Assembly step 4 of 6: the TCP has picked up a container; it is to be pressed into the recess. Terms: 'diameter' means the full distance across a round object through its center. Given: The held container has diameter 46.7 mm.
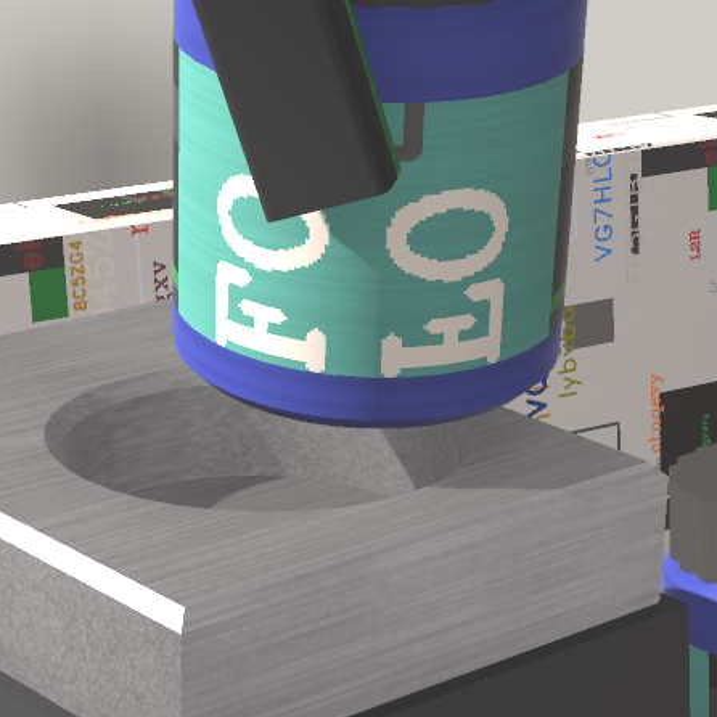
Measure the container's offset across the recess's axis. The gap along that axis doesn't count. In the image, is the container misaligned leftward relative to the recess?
No
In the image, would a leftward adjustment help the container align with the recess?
Yes
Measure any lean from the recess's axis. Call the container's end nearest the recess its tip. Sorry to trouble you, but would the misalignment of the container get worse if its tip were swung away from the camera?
Yes
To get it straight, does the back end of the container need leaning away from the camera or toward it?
Away from the camera
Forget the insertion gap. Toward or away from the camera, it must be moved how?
Toward the camera
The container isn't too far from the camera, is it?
Yes, it is.
